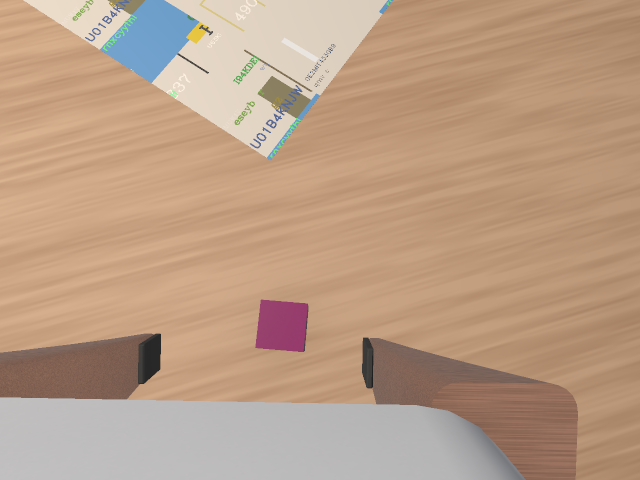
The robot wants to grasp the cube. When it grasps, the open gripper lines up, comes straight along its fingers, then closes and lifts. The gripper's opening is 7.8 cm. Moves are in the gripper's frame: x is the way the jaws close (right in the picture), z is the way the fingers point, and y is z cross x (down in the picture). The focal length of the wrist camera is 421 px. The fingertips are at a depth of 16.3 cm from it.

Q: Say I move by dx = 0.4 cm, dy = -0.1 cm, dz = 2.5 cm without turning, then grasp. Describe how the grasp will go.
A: The fingers miss it, and close on air.

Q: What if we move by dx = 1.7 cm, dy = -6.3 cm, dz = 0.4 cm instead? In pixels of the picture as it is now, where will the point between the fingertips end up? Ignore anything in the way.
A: (309, 193)

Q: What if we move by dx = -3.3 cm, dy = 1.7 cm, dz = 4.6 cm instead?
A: (207, 359)

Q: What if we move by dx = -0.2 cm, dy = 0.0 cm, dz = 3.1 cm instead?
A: (267, 333)

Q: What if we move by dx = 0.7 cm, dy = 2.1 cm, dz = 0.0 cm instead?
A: (277, 405)
